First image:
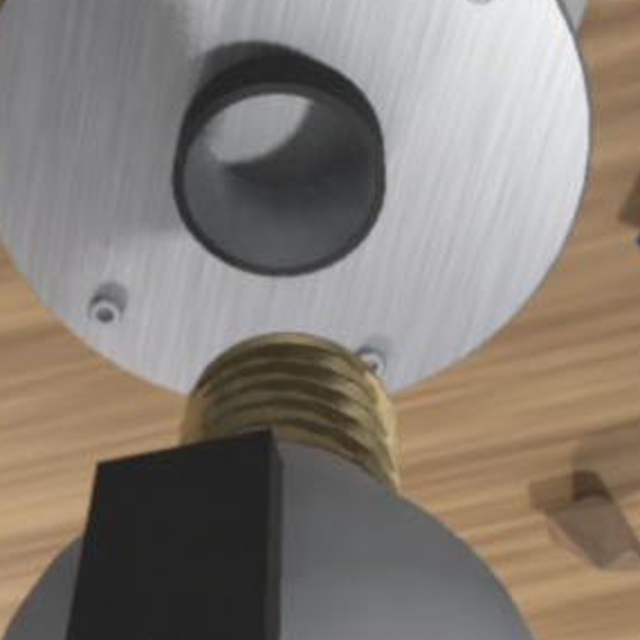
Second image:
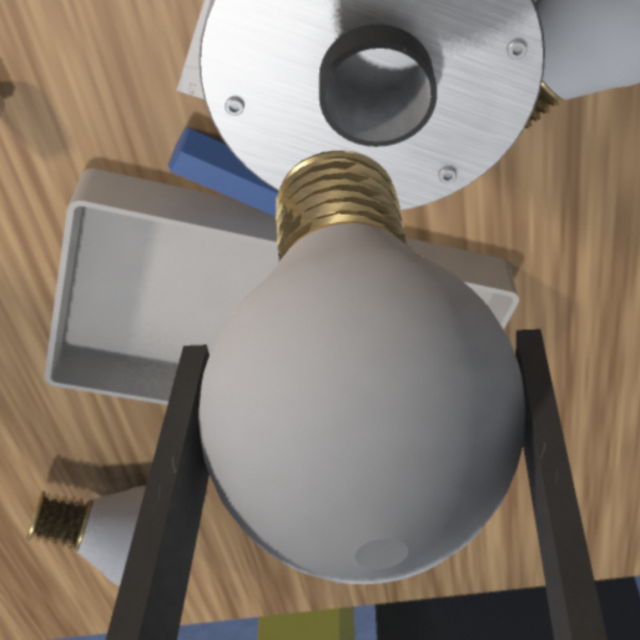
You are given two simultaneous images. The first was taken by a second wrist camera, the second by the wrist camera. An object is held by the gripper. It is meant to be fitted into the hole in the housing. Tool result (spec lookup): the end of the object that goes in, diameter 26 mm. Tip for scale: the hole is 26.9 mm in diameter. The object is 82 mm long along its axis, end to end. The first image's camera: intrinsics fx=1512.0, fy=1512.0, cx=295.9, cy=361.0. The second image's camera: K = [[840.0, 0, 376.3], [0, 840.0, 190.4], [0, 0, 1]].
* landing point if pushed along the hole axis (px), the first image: (295, 252)
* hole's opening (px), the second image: (378, 96)
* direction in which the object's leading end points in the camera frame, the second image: [-0.11, -0.58, 0.81]
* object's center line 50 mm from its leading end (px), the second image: (358, 374)
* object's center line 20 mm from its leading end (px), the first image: (283, 514)
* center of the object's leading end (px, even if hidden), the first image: (289, 420)
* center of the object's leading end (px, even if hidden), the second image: (336, 197)
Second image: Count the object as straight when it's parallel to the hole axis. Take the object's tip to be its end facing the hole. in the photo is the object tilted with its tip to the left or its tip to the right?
left
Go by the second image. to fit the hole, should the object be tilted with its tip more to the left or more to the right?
right
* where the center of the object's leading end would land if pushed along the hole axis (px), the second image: (334, 99)
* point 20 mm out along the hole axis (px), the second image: (382, 138)
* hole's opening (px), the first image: (279, 183)
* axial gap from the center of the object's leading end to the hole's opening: 42.8 mm
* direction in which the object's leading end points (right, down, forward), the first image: [0.03, -0.48, 0.88]
